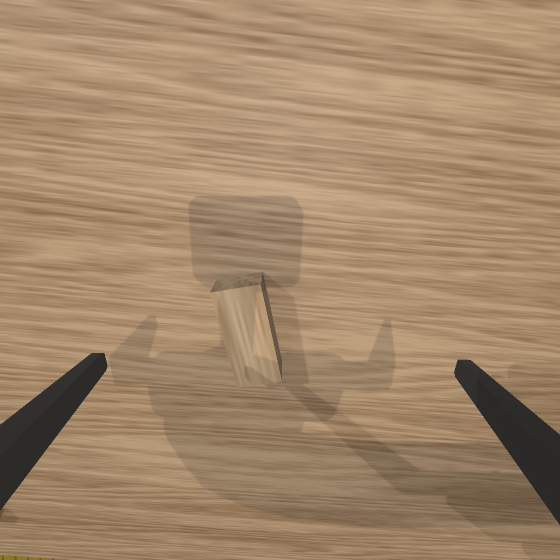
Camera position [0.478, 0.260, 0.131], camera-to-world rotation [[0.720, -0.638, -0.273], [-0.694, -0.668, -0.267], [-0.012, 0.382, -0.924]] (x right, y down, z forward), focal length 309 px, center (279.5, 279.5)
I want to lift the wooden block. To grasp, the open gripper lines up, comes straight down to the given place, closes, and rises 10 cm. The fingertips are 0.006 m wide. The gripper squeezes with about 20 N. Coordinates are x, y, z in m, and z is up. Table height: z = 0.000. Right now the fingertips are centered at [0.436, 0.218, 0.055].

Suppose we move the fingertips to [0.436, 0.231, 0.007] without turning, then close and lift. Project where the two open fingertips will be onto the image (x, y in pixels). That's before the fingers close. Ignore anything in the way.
[139, 273] and [382, 277]

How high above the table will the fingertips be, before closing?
0.007 m

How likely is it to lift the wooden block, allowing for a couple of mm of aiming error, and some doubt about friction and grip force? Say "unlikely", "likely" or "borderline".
borderline
